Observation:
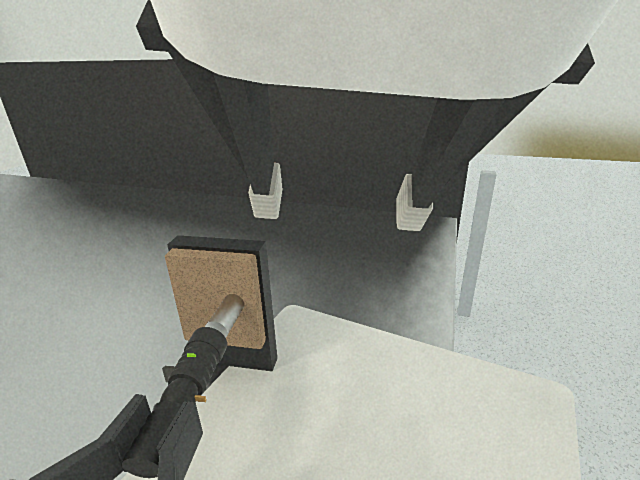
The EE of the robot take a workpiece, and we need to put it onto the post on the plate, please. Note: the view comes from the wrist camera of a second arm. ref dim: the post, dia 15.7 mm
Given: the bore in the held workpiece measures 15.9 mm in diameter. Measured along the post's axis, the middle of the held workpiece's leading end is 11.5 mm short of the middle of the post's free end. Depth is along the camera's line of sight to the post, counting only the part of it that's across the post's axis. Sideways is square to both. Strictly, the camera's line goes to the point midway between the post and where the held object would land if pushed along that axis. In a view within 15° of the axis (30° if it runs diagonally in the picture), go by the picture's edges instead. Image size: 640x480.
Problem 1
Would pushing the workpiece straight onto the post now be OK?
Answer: Not yet. Swing the workpiece's tail end 3° left and 3° away from the camera, pivoting on its leading end. Move the workpiece 2.1 mm away from the camera. Then slide it straight on.
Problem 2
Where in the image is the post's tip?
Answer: [216, 330]
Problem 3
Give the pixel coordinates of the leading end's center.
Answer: [209, 340]
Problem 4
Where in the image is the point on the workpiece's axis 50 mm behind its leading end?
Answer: [174, 406]
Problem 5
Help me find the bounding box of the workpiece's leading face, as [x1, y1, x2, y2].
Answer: [192, 326, 227, 354]
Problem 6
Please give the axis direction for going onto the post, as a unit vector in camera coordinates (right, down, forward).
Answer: [0.18, -0.45, 0.87]
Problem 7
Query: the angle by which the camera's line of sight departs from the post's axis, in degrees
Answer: 48°
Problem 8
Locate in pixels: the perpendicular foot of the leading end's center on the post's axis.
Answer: [208, 342]
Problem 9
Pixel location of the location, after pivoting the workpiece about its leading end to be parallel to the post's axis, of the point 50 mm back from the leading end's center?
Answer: [168, 406]
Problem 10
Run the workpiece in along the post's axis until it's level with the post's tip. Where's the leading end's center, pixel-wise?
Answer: [217, 329]
